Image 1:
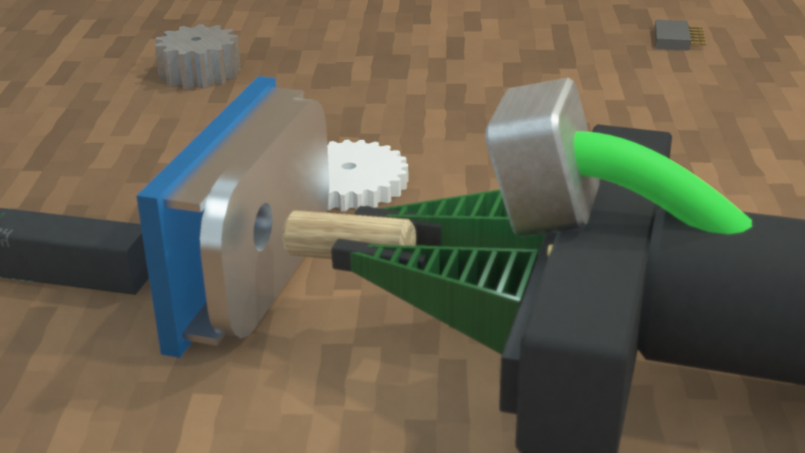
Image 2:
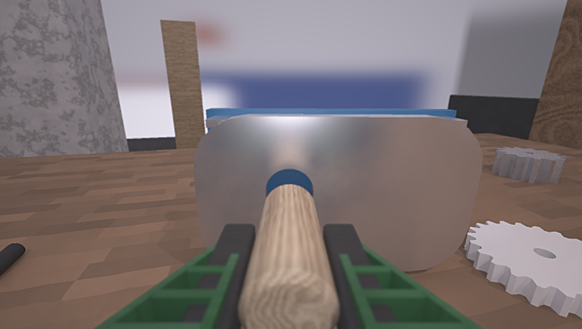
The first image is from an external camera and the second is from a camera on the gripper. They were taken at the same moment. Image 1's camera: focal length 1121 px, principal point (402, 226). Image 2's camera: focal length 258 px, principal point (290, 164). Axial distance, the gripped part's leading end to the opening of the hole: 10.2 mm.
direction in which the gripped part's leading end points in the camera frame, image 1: [-0.95, -0.08, 0.29]
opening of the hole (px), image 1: (263, 226)
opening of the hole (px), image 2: (289, 191)

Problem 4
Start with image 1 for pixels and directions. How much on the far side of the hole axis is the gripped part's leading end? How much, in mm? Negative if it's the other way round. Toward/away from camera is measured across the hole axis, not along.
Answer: 1
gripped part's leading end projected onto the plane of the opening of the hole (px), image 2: (289, 193)
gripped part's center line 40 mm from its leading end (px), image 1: (396, 241)
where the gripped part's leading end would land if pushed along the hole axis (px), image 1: (263, 228)

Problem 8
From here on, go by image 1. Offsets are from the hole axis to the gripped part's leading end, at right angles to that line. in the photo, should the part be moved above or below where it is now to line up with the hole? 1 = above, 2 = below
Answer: 1

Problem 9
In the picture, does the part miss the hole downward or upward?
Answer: It misses downward in the picture.
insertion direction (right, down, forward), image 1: [-0.96, -0.13, 0.25]
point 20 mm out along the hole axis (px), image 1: (315, 234)

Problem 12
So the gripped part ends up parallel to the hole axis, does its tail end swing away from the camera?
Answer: yes

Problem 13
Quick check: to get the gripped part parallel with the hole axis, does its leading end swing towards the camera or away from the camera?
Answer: towards

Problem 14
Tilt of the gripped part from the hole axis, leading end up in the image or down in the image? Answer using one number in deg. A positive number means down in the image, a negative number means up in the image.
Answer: 3

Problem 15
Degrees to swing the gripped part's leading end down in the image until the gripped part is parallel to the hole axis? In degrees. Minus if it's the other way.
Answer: -3
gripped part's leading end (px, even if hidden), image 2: (289, 206)
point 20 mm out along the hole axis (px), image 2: (289, 219)
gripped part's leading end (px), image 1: (289, 232)

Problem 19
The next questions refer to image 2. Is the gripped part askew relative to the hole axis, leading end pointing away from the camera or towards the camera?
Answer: away

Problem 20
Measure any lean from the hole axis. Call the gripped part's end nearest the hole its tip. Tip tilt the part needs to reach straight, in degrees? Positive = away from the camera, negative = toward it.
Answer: -4°

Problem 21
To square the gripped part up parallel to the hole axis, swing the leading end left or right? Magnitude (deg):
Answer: 0°
